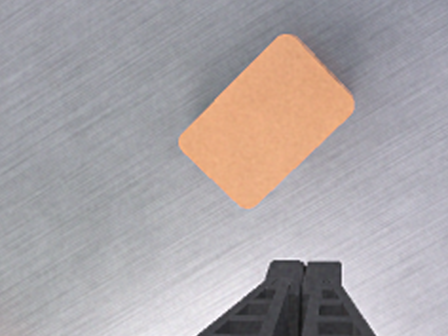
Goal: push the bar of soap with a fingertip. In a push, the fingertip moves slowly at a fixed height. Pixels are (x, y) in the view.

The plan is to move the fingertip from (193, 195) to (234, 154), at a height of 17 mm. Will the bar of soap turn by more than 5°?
No
